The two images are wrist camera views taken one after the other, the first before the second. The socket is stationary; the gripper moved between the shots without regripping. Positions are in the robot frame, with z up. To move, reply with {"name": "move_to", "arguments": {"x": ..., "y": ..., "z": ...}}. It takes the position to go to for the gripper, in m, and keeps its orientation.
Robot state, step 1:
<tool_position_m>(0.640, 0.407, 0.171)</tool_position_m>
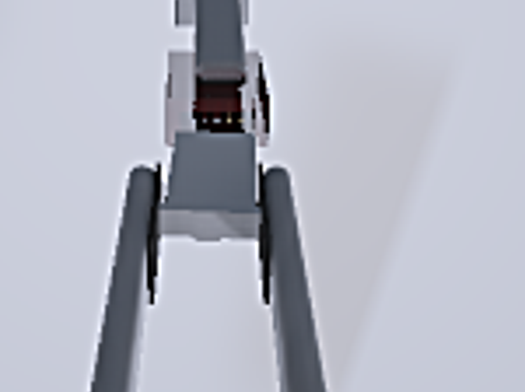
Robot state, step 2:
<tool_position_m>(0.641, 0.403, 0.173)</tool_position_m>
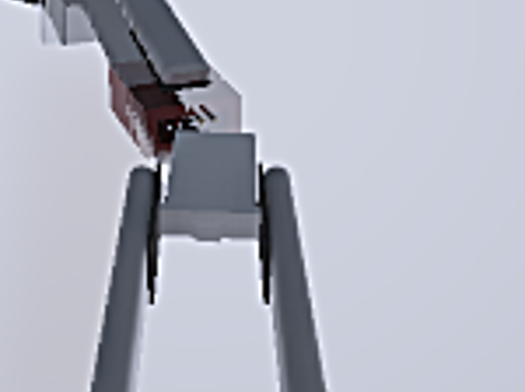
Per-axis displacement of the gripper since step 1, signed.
(0.001, -0.004, 0.002)

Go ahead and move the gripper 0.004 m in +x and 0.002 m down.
{"name": "move_to", "arguments": {"x": 0.645, "y": 0.403, "z": 0.171}}
